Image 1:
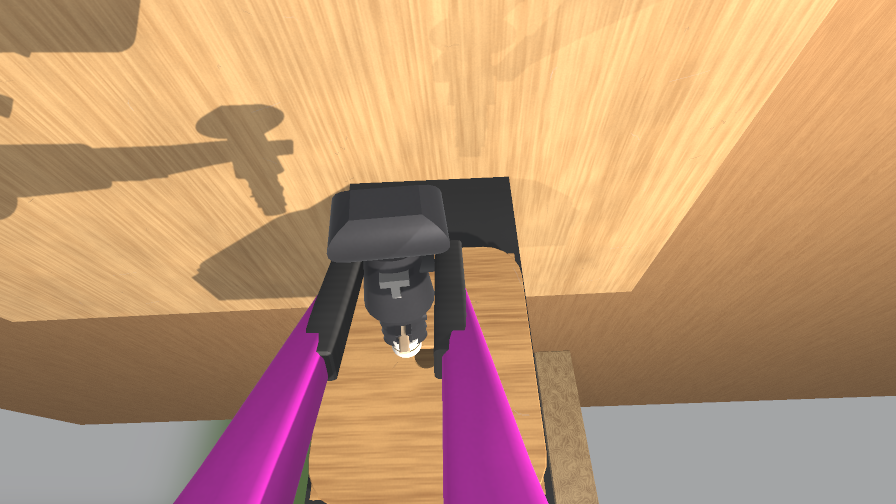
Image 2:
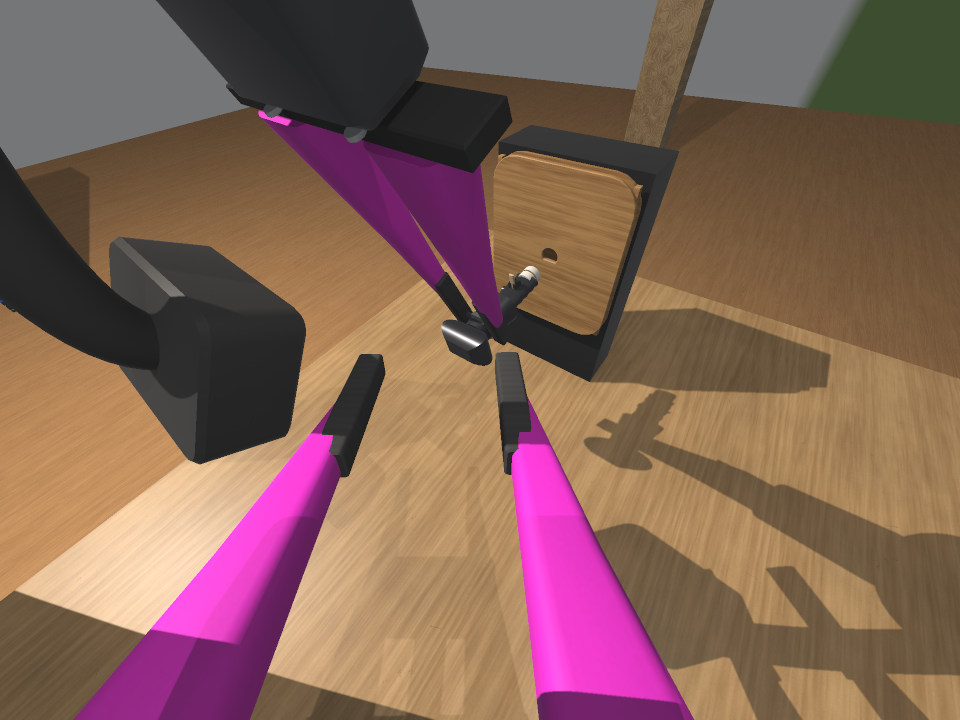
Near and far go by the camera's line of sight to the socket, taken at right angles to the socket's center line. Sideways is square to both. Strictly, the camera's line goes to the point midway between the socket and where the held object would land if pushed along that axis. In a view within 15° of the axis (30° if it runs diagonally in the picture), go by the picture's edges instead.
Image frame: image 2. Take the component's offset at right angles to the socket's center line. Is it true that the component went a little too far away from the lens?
No

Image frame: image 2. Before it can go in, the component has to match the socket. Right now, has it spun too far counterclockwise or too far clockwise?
counterclockwise

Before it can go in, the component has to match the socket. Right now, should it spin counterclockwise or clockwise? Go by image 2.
clockwise

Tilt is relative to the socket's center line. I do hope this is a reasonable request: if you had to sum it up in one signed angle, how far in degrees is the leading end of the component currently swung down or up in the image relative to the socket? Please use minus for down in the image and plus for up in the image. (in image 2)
+2°

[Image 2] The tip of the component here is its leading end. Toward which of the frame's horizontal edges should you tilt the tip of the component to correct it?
Toward the bottom edge

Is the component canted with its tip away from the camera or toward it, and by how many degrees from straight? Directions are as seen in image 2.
Tip toward the camera, 8°

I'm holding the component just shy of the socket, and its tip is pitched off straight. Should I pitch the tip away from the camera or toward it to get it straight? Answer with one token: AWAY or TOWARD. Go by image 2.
AWAY

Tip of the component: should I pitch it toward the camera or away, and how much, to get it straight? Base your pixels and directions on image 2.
Away, 8°
